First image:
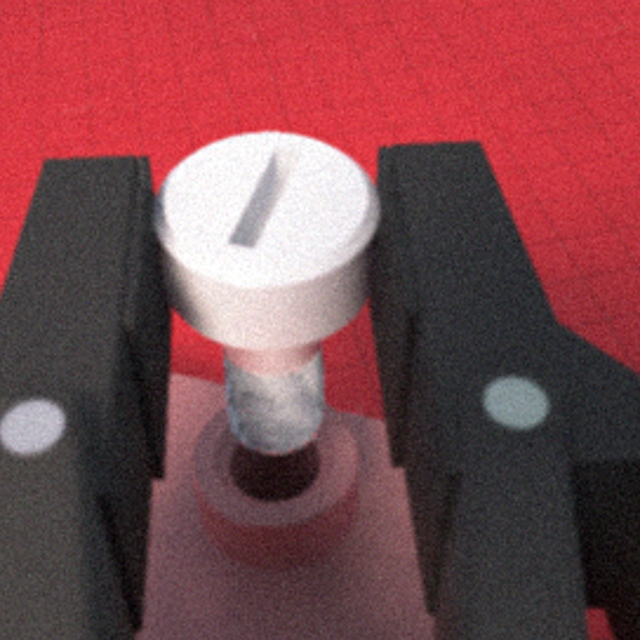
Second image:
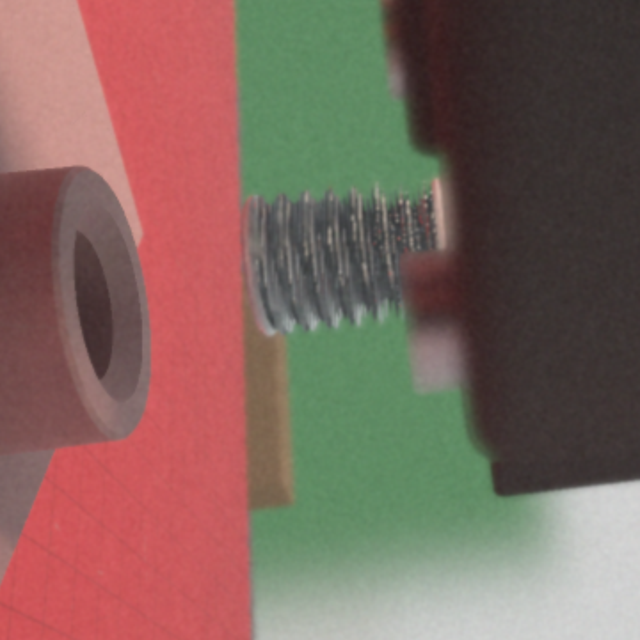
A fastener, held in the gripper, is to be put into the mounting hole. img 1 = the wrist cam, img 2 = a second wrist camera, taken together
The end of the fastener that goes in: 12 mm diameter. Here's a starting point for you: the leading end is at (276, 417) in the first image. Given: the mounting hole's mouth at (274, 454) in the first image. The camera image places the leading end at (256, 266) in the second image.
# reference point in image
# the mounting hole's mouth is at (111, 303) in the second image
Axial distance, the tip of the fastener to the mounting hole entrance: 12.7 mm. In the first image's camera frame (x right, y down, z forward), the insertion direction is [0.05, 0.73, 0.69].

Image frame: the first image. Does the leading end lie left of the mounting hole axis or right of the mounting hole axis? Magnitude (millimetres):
1 mm right

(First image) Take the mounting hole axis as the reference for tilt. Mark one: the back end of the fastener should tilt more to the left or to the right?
left

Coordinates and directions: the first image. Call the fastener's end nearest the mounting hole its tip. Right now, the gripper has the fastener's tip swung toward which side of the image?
Left

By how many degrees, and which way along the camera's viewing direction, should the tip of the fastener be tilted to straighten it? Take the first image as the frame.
2° toward the camera

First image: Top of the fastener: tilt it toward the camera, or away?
Away

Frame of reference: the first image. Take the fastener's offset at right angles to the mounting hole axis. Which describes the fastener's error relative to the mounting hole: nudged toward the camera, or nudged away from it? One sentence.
It's nudged toward the camera.

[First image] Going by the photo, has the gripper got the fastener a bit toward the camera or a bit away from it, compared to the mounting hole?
A bit toward the camera, 4 mm.
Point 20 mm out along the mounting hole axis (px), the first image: (263, 357)
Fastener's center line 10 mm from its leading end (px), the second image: (379, 254)
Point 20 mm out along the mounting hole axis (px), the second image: (350, 276)
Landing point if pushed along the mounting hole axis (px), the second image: (95, 284)
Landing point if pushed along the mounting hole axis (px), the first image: (282, 475)

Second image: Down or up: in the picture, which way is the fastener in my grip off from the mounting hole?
up

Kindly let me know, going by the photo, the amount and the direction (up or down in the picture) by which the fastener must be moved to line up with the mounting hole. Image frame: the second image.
Down, 2 mm
